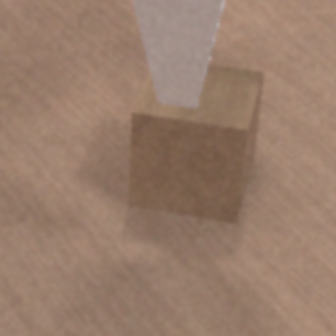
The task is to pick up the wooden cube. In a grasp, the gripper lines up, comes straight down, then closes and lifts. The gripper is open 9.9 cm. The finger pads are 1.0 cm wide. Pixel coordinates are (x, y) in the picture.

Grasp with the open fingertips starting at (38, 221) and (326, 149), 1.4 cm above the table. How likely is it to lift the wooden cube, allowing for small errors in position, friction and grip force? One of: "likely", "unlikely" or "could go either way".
unlikely
